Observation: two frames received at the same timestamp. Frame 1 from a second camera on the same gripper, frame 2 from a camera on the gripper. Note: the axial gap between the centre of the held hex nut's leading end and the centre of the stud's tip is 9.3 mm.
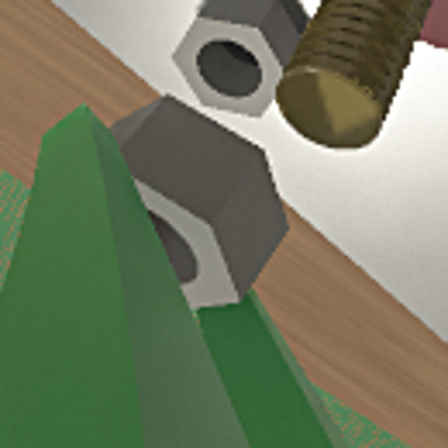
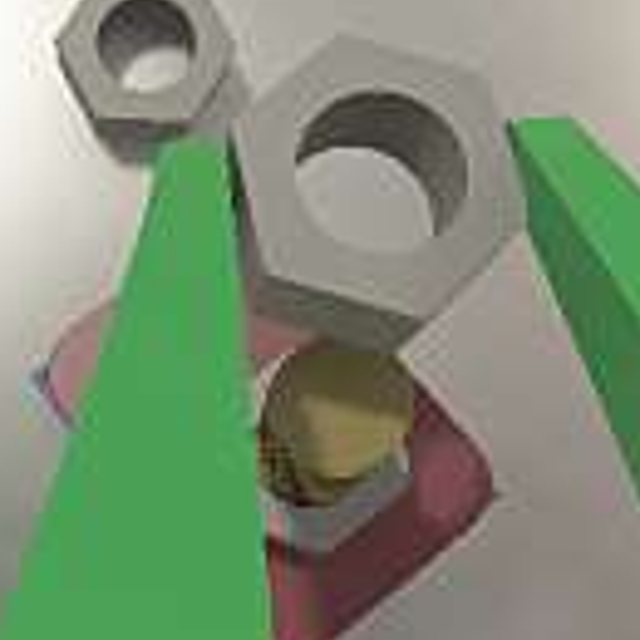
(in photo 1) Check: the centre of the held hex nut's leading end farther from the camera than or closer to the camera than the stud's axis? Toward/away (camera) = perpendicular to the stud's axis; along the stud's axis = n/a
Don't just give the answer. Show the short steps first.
Leading end at (201, 173), stud at (326, 112)
Gap along the axis ≈ 9.3 mm
Pushed straight on, it lands at (229, 125)
Its miss has a component of 57.4 px farther from the camera
Scale that way ≈ 4.31 px/mm
Offset = 57.4 / 4.31 = 13.3 mm
=> farther
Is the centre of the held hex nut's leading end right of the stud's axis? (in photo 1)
no
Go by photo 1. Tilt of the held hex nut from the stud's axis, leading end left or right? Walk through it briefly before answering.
Leading end at (201, 173)
10 mm back along its center line: (161, 223)
If it were straight, that would be at (167, 227)
The difference has a component of 7.0 px left
At about 7.36 px/mm, that's 7.0 / 7.36 = 1.0 mm
Its rear end leans asin(1.0 / 10) = 6° that way, so its leading end points right
=> right
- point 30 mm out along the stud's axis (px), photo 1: (229, 297)
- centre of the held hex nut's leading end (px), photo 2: (355, 220)
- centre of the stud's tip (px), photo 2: (342, 402)
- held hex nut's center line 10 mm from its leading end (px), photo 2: (374, 184)
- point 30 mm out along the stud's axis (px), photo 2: (378, 347)
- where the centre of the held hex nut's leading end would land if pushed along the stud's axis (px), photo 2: (346, 245)
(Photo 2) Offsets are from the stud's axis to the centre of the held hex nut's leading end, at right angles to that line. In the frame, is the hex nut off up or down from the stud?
up
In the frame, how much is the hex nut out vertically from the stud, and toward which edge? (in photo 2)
17.3 mm, toward the top edge
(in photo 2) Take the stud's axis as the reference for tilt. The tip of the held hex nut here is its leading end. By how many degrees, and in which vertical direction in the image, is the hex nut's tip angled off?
3° down
